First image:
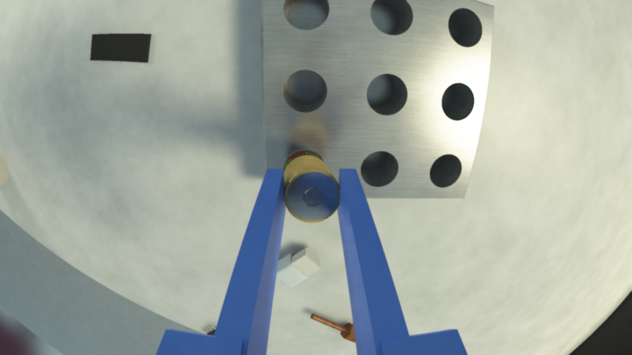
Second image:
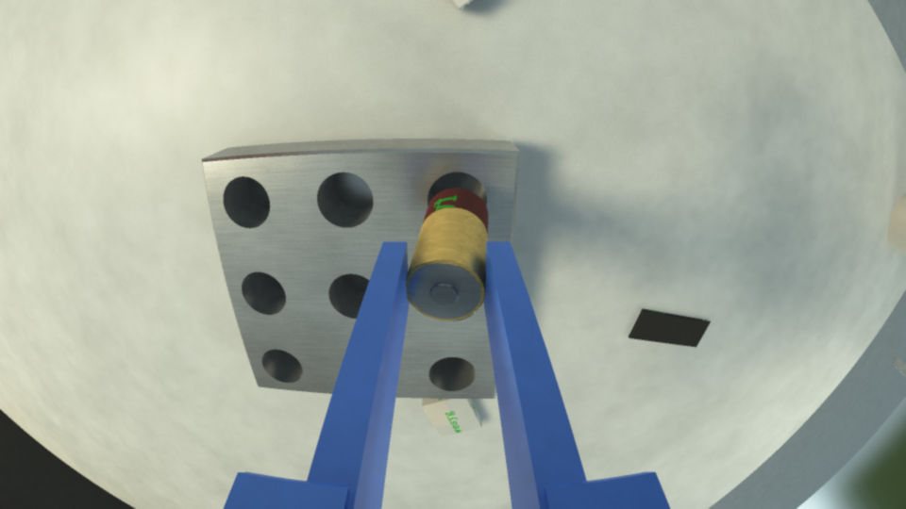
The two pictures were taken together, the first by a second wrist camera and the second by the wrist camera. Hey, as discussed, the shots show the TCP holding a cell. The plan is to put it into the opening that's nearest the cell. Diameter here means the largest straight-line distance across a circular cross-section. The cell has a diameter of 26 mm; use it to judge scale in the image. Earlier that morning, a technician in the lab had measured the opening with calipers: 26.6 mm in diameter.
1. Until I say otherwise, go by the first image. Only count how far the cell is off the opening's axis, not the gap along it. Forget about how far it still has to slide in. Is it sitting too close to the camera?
Yes
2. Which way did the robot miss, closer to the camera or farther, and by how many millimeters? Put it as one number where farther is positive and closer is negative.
-3.0 mm
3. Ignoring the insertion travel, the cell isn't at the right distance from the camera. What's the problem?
It's too close to the camera.
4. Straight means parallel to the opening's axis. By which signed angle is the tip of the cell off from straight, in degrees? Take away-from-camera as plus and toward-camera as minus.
+10°
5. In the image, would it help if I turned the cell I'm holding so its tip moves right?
Yes
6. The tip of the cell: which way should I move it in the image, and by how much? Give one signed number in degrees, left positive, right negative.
-5°
